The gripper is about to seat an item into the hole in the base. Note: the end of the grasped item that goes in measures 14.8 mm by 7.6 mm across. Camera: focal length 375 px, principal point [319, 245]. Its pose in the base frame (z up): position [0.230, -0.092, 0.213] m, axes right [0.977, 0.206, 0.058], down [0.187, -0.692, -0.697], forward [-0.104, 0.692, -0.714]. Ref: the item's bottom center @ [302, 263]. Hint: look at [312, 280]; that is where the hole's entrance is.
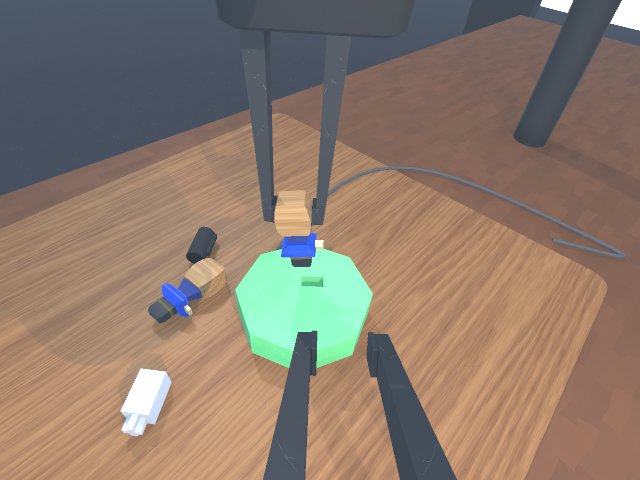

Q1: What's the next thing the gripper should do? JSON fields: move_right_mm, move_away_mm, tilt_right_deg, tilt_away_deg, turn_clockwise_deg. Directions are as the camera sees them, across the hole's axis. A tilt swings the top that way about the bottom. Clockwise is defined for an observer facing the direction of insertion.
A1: {"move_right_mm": 8.3, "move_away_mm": -2.8, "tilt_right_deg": 8, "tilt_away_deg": 0, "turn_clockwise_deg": -3}
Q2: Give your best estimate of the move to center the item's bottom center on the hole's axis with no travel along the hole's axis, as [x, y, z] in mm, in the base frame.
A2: [8.7, -1.2, 0.0]
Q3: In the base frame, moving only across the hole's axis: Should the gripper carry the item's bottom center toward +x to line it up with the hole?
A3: Yes
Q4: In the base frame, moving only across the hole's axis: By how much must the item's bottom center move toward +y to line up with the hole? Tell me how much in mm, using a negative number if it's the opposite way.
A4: -1.2
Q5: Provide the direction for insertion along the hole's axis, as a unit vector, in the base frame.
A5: [0.00, 0.00, -1.00]
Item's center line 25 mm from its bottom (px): [298, 240]
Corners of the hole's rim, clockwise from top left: [301, 275], [323, 276], [323, 286], [301, 285]
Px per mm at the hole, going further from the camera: 1.0
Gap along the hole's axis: 16.1 mm
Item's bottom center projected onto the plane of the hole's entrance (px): [301, 277]
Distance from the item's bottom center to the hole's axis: 8.8 mm
